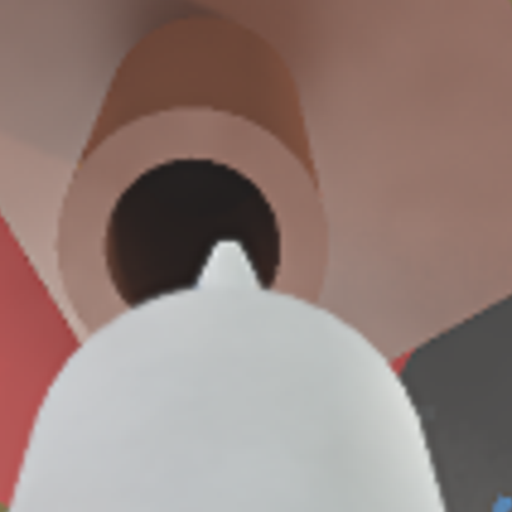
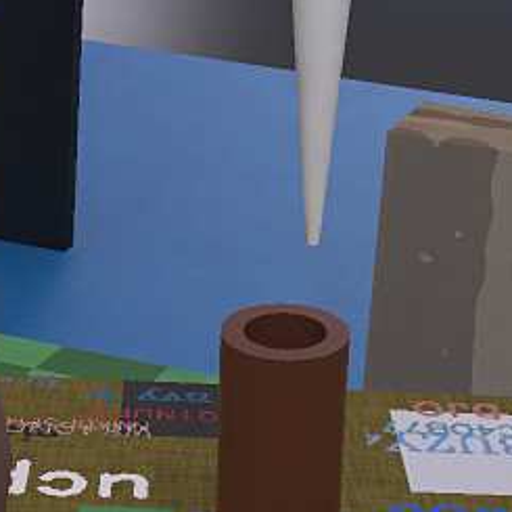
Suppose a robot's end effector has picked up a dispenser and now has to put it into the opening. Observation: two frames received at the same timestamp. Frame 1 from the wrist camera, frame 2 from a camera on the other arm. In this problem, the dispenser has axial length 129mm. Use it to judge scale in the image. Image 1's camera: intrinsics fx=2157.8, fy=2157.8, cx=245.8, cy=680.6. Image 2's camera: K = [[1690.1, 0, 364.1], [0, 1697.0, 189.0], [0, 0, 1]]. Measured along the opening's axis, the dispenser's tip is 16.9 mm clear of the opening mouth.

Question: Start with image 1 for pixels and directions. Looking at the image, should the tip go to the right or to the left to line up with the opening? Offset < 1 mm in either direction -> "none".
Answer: Left
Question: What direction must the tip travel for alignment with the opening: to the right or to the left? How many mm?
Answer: Left, 2.9 mm
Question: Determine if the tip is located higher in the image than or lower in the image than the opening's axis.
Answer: Higher
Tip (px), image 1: [227, 255]
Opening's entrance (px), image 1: [192, 247]
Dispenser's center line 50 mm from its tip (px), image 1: [227, 457]
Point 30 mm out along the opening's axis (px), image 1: [185, 333]
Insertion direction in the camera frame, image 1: [-0.01, -0.38, 0.92]
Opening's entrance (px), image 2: [285, 331]
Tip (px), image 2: [312, 242]
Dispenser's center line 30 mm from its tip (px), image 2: [318, 70]
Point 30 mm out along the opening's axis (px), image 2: [292, 165]
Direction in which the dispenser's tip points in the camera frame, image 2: [-0.04, 0.93, 0.36]
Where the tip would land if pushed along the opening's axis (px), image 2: [308, 333]
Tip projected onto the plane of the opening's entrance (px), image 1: [228, 214]
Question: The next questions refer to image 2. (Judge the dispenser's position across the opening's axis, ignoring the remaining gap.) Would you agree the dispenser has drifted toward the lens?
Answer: Yes
